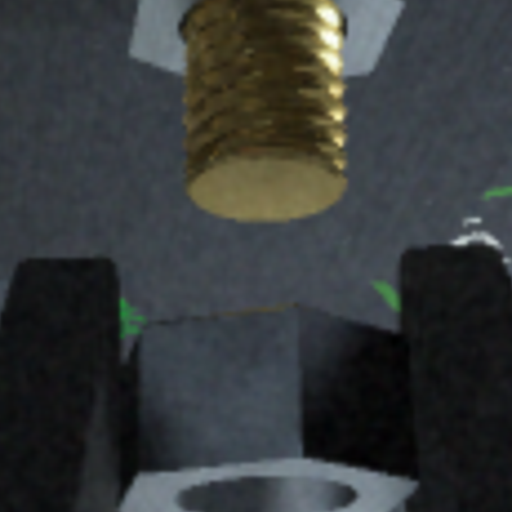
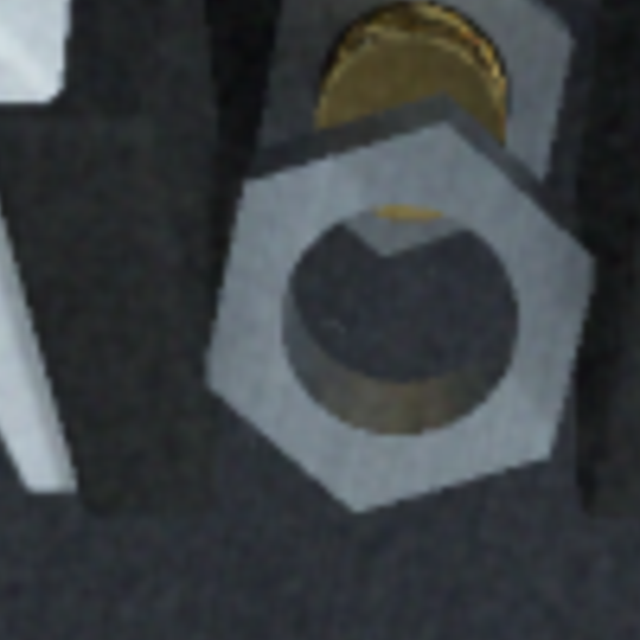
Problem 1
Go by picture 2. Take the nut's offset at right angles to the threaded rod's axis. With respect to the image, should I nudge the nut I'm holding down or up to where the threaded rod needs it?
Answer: up
